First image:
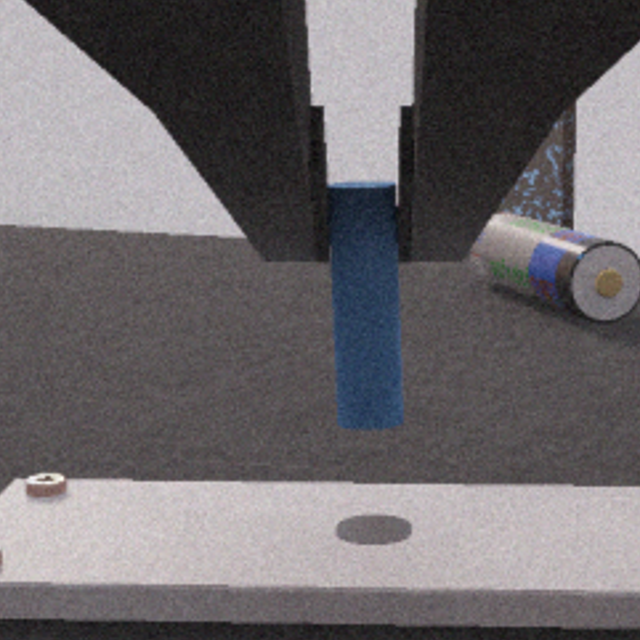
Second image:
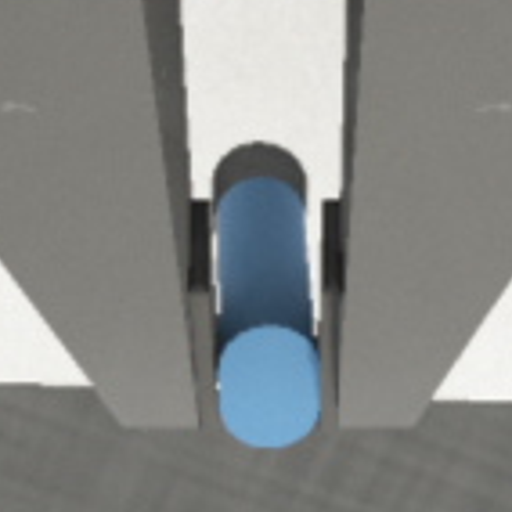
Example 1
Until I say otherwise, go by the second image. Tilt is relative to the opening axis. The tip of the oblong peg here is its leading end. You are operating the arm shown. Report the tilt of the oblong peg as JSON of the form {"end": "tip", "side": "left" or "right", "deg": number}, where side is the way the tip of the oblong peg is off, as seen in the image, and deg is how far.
{"end": "tip", "side": "left", "deg": 2}

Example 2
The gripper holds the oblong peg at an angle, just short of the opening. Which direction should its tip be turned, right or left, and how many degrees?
Right, 2 degrees

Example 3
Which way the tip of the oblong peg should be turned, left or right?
It should be turned to the right.

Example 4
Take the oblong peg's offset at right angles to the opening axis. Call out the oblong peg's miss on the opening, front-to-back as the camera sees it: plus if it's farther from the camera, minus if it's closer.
-3.2 mm
